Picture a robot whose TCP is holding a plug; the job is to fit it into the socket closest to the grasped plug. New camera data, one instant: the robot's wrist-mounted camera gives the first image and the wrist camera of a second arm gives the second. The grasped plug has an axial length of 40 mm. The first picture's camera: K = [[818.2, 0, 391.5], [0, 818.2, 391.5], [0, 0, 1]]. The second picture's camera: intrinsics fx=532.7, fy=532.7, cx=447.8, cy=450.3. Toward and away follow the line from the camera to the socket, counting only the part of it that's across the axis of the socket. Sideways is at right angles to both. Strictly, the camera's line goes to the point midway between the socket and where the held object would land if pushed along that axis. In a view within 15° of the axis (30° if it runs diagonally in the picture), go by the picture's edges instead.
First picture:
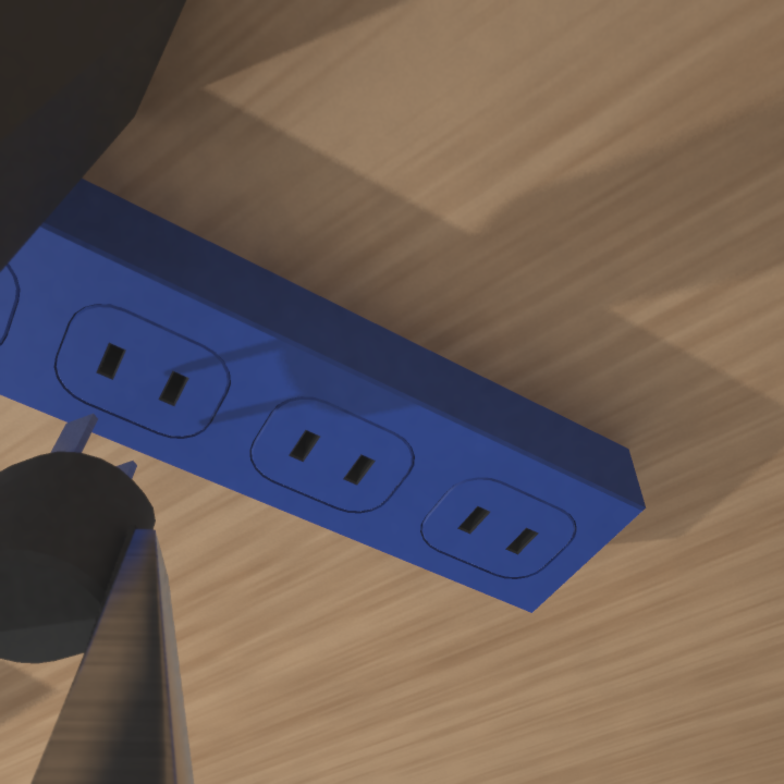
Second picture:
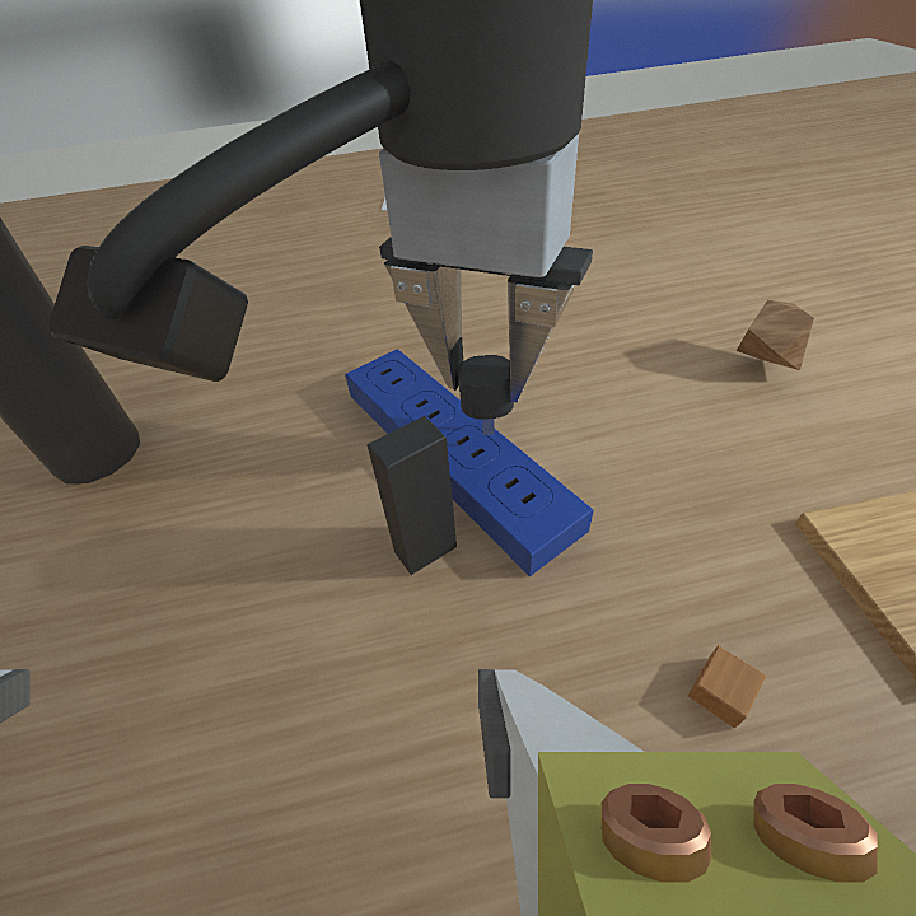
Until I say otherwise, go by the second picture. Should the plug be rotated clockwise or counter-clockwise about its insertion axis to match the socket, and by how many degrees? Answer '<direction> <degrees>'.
counter-clockwise 37

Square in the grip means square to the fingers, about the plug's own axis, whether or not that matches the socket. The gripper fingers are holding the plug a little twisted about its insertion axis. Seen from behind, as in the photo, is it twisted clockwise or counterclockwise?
Counterclockwise

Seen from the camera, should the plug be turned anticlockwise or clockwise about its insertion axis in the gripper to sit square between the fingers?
Clockwise

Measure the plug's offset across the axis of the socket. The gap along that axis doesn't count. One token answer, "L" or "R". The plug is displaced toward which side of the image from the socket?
R

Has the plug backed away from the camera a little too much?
Yes

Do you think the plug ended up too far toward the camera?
No
